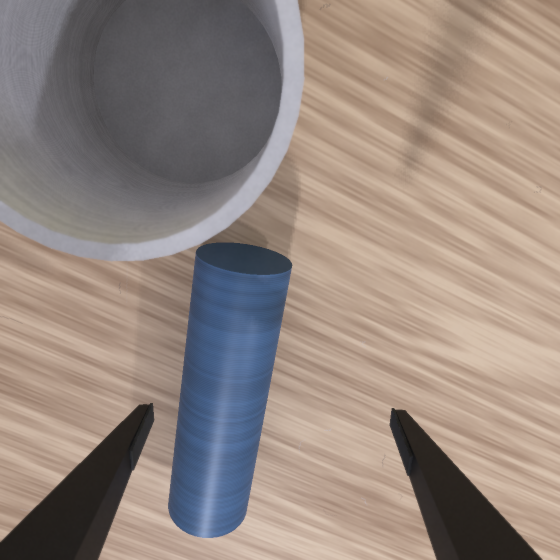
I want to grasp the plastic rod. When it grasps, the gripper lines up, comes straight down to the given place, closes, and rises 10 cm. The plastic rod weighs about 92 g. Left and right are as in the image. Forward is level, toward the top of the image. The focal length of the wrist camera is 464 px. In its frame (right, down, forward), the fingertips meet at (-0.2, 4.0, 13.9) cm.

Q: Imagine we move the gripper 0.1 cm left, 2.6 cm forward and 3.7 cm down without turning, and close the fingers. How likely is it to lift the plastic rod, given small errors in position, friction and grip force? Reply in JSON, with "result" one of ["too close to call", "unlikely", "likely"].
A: {"result": "likely"}

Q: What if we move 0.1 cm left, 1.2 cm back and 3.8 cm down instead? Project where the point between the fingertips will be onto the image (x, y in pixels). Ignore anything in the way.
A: (271, 380)

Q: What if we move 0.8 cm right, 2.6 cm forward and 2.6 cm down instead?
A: (297, 300)

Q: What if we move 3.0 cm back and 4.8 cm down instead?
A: (274, 403)

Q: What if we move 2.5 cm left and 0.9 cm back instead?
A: (192, 439)

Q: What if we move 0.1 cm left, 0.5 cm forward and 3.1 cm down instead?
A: (270, 347)
